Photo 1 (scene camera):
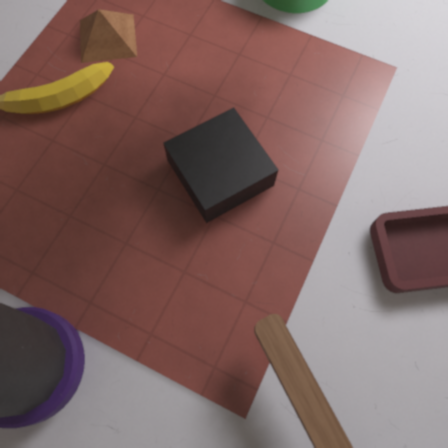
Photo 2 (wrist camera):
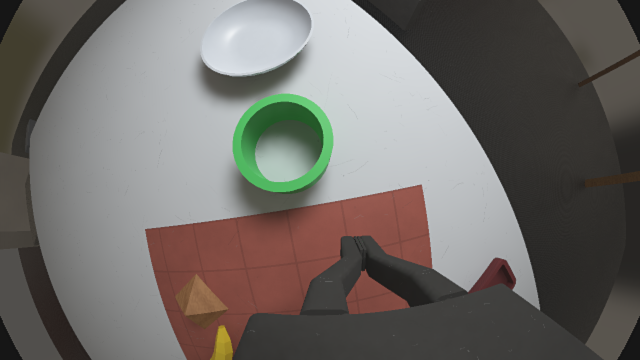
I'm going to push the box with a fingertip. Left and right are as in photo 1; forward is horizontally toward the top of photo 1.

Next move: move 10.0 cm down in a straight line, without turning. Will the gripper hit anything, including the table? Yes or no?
Yes
